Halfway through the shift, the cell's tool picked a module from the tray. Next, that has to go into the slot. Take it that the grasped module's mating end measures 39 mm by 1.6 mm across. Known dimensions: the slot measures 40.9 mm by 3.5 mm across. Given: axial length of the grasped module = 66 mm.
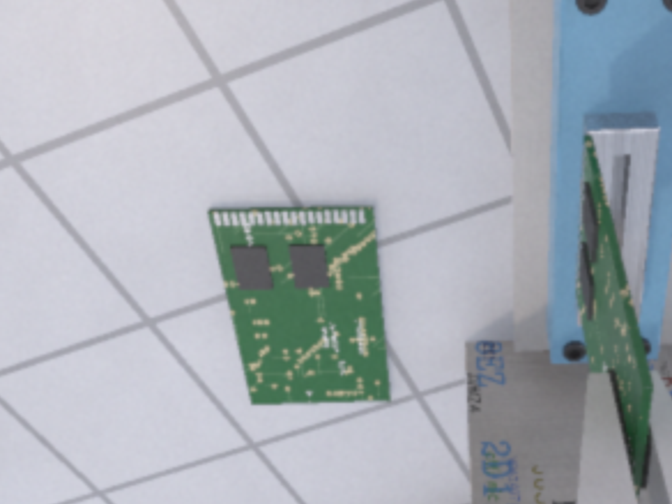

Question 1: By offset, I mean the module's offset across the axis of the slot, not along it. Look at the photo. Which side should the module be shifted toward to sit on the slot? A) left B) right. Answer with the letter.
B

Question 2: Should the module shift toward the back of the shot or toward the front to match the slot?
Toward the back

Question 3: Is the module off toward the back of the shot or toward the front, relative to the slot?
Toward the front
